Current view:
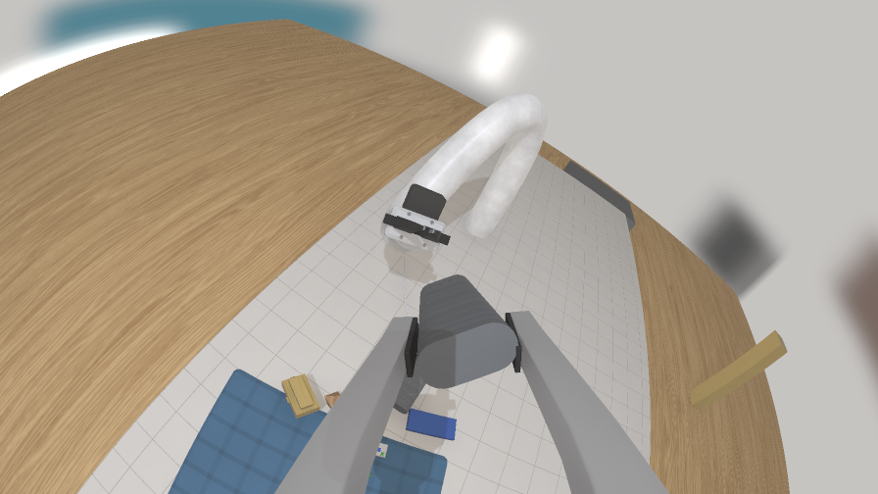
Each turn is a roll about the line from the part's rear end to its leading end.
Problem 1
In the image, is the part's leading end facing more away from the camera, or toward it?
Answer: Away

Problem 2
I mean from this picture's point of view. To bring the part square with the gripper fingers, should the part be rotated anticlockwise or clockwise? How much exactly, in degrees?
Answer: 16° clockwise
